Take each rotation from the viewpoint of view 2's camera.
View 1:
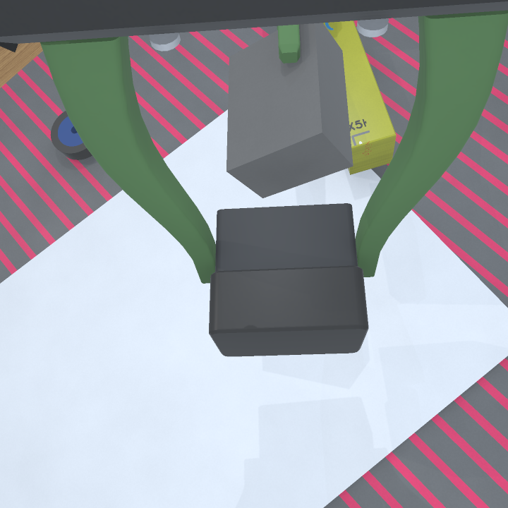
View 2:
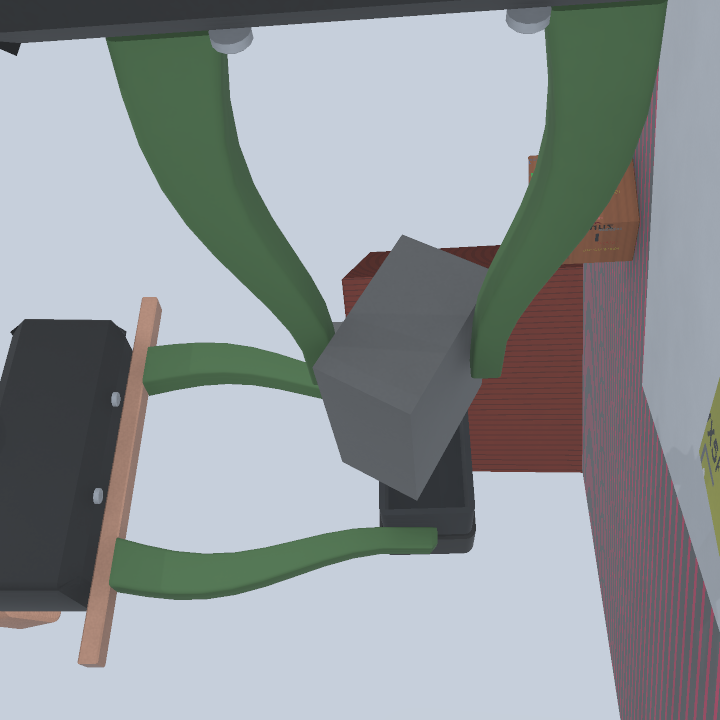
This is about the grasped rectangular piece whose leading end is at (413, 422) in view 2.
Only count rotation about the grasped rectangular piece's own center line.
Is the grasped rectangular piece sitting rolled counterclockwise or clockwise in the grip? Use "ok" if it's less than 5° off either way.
Clockwise
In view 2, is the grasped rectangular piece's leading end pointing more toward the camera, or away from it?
Away
